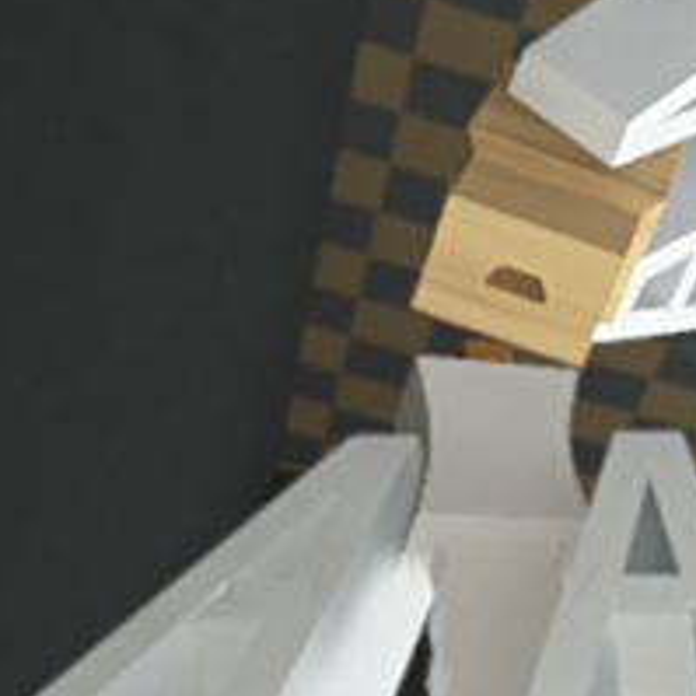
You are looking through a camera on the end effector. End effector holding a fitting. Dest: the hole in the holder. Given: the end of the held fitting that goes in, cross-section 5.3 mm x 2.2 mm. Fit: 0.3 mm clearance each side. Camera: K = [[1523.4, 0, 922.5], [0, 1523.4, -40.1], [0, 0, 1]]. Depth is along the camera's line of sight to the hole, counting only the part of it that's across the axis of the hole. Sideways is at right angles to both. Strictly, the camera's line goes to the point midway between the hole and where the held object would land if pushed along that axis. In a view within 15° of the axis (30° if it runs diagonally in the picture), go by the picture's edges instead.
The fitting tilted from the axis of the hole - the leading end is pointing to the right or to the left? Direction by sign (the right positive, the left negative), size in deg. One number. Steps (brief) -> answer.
Leading end at (483, 349)
30 mm back along its center line: (500, 664)
If it were straight, that would be at (346, 640)
The difference has a component of 151.6 px to the right
At about 15.06 px/mm, that's 151.6 / 15.06 = 10.1 mm
Its back end leans asin(10.1 / 30) = 20° that way, so its leading end points to the left
Final answer: -20

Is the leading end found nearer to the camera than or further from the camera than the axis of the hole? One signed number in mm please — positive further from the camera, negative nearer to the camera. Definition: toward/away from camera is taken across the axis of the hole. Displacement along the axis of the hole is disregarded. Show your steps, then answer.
Leading end at (483, 349), hole at (517, 283)
Gap along the axis ≈ 11.6 mm
Pushed straight in, it lands at (522, 267)
Its miss has a component of 16.0 px nearer to the camera
Scale that way ≈ 8.87 px/mm
Offset = 16.0 / 8.87 = 1.8 mm
Final answer: -1.8

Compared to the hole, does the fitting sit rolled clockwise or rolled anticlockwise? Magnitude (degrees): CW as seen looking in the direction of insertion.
Anticlockwise, 1°
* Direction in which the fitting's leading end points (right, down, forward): [-0.27, -0.50, 0.82]
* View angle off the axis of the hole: 39°
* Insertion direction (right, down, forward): [0.04, -0.41, 0.91]
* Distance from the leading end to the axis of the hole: 1.8 mm
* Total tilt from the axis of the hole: 20°
